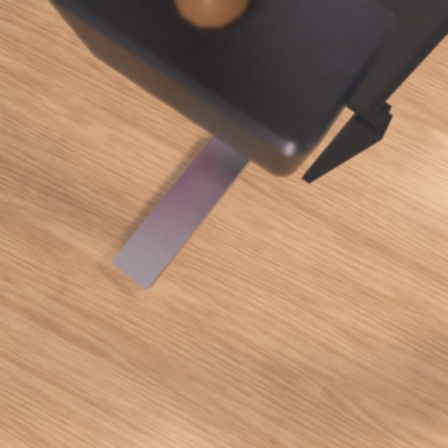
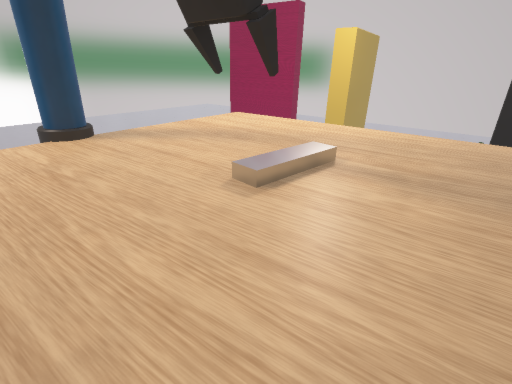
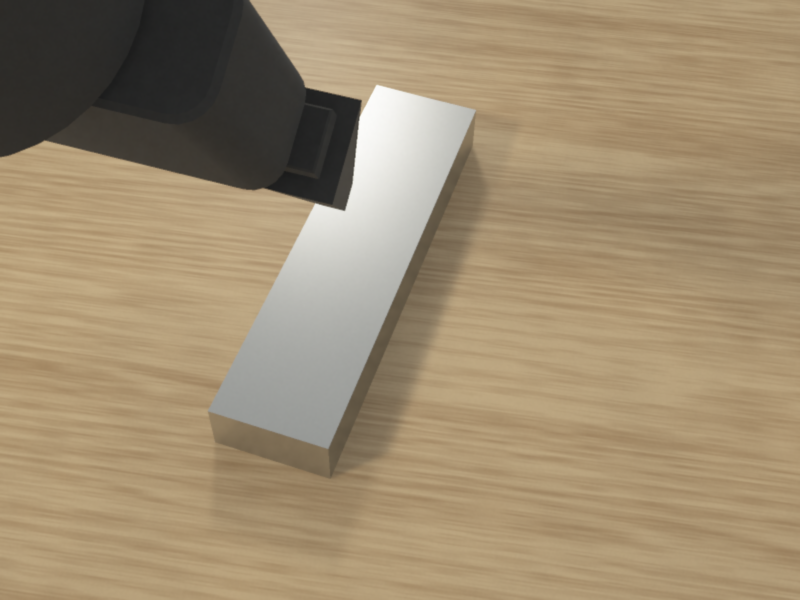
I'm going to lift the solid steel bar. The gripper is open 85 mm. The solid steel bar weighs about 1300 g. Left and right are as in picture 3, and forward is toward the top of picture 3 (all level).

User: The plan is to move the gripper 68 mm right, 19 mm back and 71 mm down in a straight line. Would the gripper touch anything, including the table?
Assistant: No
